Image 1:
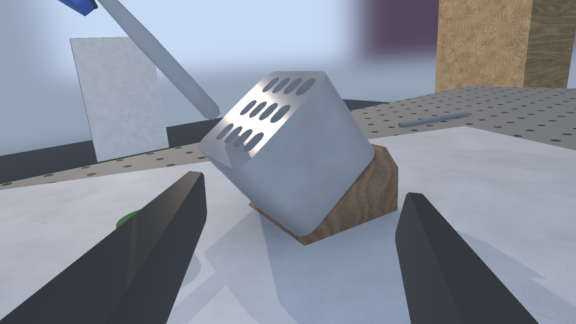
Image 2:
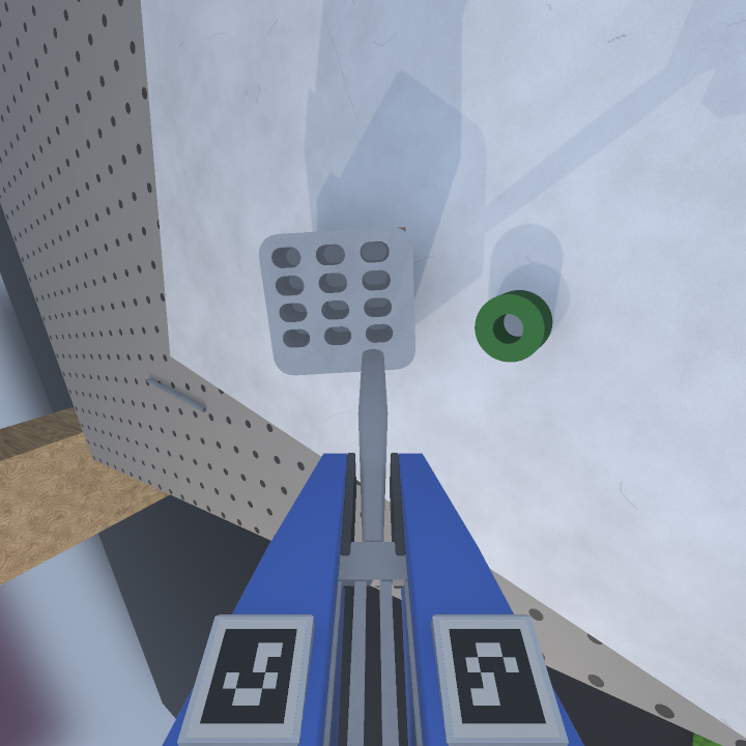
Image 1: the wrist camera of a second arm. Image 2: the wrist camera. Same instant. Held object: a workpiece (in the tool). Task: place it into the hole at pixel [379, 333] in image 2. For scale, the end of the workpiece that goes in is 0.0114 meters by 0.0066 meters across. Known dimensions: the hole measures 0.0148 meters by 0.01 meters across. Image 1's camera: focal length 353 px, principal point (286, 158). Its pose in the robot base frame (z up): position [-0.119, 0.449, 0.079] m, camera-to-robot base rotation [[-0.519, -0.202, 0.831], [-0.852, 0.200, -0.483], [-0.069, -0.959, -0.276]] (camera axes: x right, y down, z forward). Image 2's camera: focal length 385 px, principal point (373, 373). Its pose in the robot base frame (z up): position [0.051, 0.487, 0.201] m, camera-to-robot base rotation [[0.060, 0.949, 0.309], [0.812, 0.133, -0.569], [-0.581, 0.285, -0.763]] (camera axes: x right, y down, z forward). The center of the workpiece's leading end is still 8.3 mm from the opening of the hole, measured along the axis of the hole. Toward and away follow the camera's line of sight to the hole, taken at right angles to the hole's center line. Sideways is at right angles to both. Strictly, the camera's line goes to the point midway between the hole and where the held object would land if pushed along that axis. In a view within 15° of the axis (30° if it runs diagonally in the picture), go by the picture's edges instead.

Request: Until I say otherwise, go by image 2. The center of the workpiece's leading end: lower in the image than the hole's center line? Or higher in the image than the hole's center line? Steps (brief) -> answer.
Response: Leading end at (372, 352), hole at (379, 333)
Gap along the axis ≈ 8.3 mm
Pushed straight in, it lands at (372, 348)
Its miss has a component of 15.4 px toward the bottom of the picture
Scale that way ≈ 1.8 px/mm
Offset = 15.4 / 1.8 = 8.6 mm
So: lower
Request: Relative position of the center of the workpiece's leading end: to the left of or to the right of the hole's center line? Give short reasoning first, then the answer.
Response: Leading end at (372, 352), hole at (379, 333)
Gap along the axis ≈ 8.3 mm
Pushed straight in, it lands at (372, 348)
Its miss has a component of 6.3 px to the left
Scale that way ≈ 1.85 px/mm
Offset = 6.3 / 1.85 = 3.4 mm
So: left
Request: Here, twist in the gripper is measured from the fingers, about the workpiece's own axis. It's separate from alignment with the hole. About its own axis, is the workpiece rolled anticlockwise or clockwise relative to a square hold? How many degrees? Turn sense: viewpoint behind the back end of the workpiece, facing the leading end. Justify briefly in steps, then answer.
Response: Across its leading end, its midline runs from (366, 352) to (379, 352)
Square in the fingers, that would run from (366, 352) to (379, 352)
So it's rolled about 0°
So: 0°
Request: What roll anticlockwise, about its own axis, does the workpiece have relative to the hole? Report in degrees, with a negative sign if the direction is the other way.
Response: -3
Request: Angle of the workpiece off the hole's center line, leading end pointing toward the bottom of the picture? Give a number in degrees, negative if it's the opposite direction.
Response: -8
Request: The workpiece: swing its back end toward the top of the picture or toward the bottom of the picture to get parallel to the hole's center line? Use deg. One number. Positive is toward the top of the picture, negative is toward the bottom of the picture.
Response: 8
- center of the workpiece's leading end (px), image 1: (216, 116)
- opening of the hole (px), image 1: (224, 131)
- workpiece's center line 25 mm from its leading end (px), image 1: (188, 87)
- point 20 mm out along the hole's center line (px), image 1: (204, 108)
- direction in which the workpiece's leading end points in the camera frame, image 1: [0.61, 0.69, 0.39]
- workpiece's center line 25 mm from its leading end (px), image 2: (372, 373)
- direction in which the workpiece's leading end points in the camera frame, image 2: [0.00, -0.43, 0.90]
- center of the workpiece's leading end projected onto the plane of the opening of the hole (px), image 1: (224, 125)
